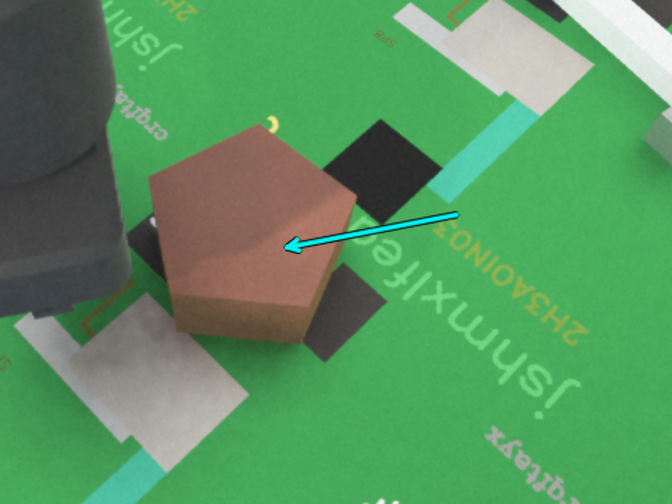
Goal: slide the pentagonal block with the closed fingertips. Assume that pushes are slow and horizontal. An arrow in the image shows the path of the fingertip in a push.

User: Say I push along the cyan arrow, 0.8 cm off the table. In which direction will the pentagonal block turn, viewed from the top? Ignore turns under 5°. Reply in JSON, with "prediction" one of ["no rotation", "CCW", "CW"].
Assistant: {"prediction": "no rotation"}
